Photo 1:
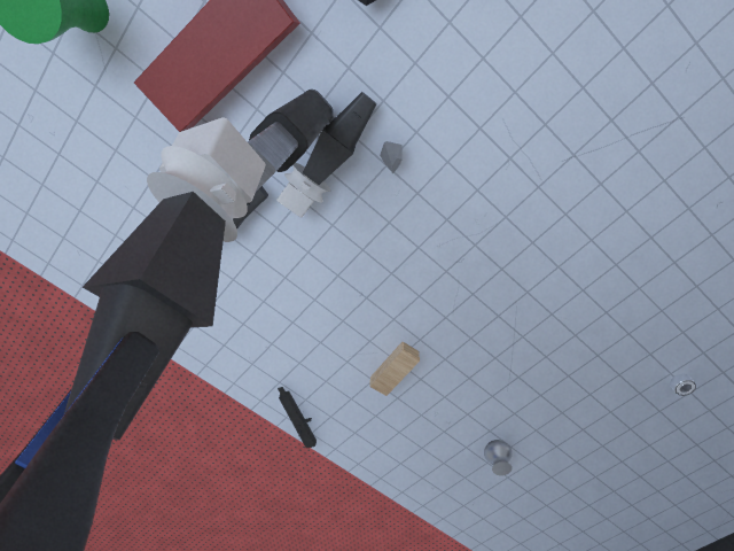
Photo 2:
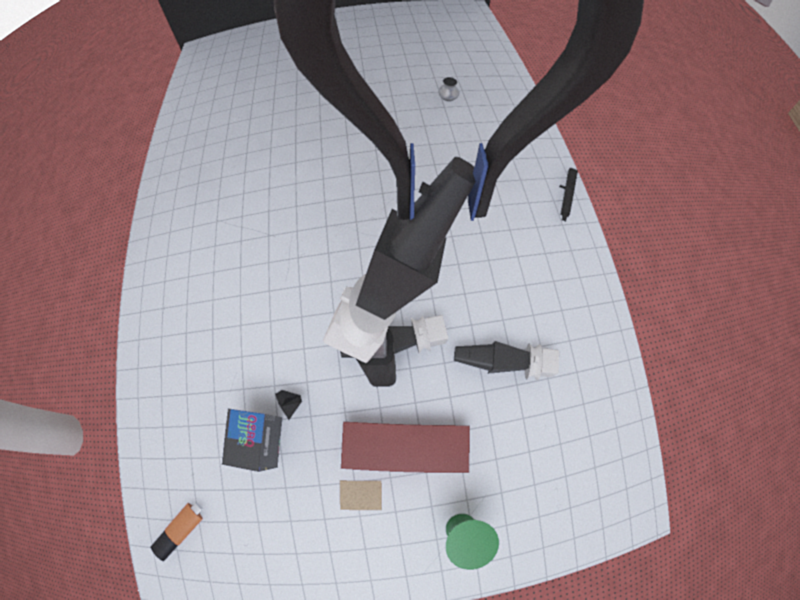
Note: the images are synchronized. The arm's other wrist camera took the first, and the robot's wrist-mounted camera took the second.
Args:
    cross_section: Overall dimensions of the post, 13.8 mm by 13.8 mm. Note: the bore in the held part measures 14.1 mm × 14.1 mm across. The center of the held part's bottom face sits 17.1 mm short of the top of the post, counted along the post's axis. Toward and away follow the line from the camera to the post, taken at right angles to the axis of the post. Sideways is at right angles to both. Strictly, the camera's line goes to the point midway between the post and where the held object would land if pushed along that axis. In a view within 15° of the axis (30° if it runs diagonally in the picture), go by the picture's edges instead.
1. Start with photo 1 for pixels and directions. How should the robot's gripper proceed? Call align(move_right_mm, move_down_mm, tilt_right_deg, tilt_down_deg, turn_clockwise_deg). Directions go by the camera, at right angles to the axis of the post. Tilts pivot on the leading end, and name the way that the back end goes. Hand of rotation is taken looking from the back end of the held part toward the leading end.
align(2.3, 10.2, 8, -31, -20)
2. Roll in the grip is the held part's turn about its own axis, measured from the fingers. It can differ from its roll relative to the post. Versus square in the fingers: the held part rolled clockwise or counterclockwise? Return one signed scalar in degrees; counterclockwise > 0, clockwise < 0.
-15.2
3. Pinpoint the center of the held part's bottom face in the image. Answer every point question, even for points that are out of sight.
(223, 149)
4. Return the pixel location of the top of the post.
(249, 168)
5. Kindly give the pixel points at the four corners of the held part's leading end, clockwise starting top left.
(176, 132), (225, 115), (267, 165), (221, 177)
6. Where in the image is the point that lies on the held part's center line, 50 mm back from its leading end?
(157, 290)
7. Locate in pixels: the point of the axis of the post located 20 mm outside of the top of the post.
(232, 184)
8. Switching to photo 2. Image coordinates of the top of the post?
(367, 324)
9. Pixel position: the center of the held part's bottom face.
(351, 334)
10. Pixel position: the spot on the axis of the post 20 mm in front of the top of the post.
(363, 310)
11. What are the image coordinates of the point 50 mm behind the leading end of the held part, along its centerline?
(406, 253)
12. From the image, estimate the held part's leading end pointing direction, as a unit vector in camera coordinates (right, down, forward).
[-0.43, 0.57, 0.70]
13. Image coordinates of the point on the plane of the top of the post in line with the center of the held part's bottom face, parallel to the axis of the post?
(356, 343)
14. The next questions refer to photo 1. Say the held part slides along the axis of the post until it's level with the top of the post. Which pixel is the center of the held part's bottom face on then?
(239, 138)
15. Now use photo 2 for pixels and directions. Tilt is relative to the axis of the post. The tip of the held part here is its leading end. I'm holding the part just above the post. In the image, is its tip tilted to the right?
No
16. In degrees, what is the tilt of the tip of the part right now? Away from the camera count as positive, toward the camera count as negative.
-8.6°
